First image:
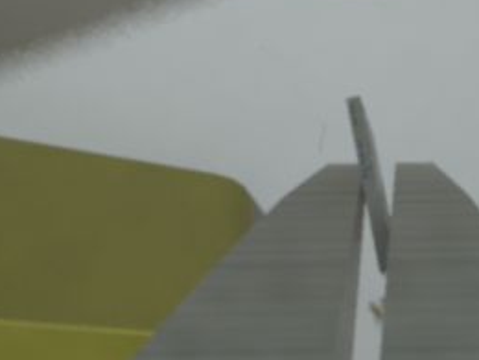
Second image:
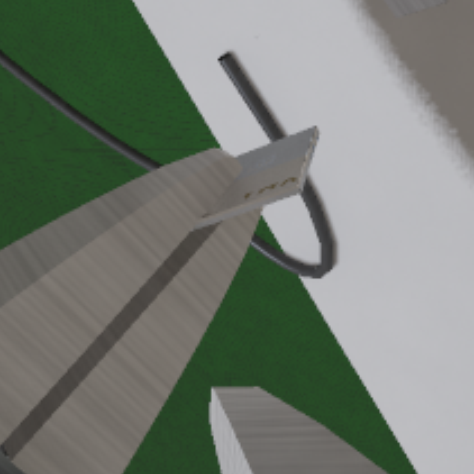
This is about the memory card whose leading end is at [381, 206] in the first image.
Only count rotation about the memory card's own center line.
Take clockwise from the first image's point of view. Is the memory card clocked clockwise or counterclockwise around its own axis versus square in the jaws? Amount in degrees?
Counterclockwise, 12°
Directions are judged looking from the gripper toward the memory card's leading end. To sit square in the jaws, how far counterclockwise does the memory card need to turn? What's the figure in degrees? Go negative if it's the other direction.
-12
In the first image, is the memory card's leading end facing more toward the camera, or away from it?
Away
